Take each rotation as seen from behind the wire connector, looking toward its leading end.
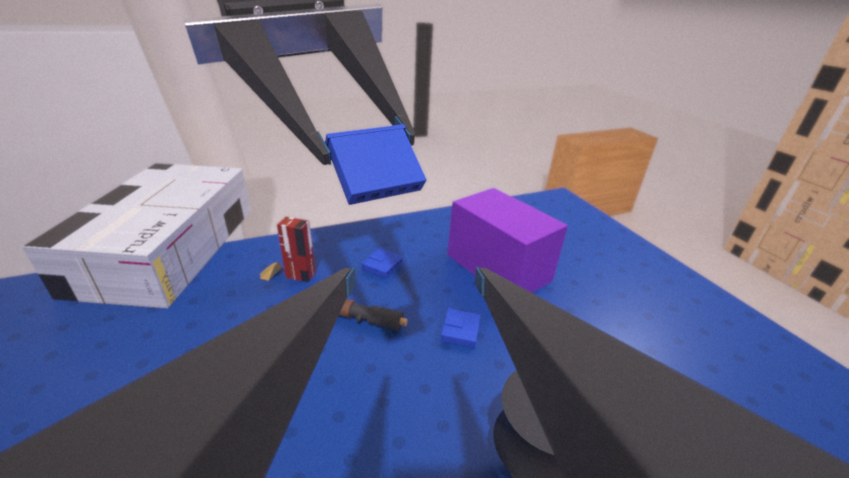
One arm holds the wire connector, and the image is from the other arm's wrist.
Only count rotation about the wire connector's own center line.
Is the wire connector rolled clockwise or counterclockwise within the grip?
Counterclockwise
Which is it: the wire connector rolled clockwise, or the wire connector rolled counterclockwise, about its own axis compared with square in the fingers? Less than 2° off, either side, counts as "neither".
Counterclockwise
